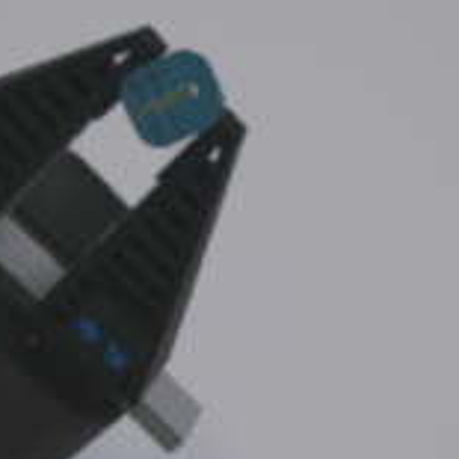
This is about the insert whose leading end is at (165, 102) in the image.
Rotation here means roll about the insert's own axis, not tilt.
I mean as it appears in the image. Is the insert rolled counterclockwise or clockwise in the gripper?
Clockwise
